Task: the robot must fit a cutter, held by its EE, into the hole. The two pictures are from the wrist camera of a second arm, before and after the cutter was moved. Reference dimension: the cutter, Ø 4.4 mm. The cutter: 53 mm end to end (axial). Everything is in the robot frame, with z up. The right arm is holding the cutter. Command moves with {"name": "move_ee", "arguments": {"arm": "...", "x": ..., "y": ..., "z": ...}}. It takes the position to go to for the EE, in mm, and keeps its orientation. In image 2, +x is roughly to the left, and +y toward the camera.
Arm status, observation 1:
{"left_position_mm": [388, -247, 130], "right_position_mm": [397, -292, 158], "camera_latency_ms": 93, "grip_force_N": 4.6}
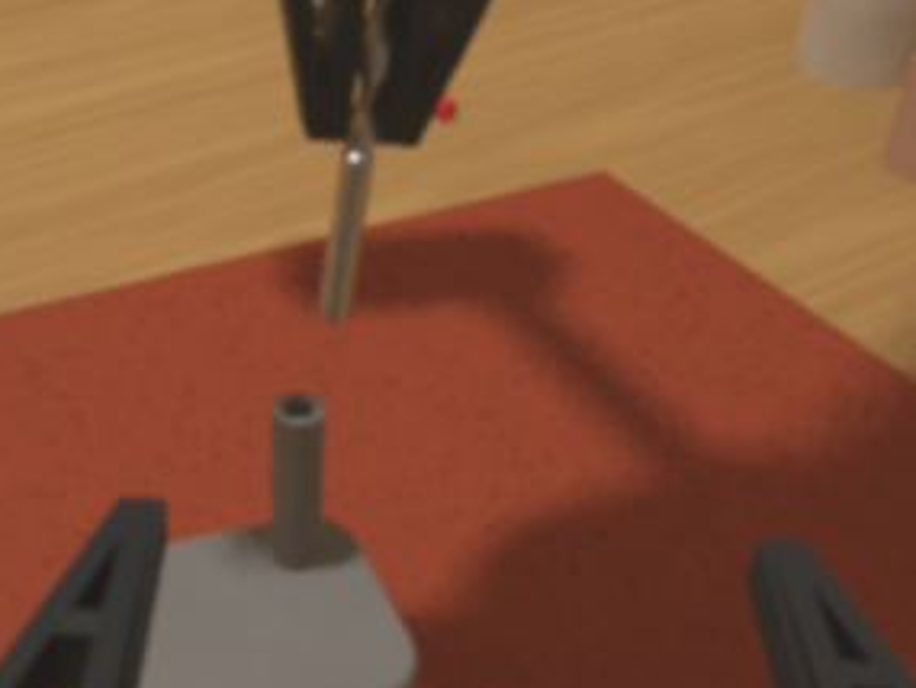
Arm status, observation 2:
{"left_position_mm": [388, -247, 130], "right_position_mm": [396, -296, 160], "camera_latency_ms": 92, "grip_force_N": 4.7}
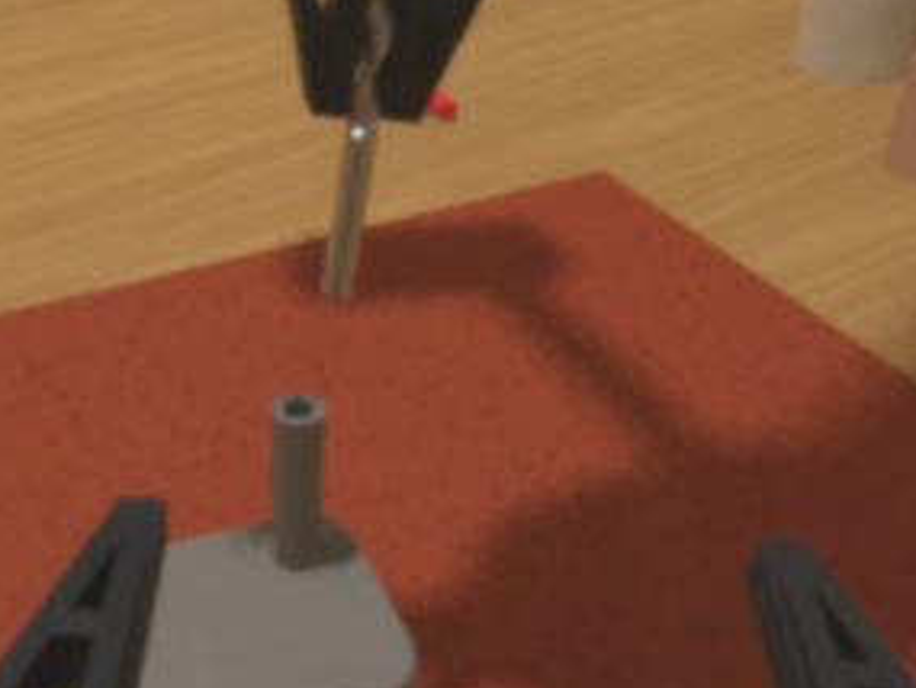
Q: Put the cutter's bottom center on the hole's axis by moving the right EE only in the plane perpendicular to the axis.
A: {"name": "move_ee", "arguments": {"arm": "right", "x": 401, "y": -298, "z": 160}}
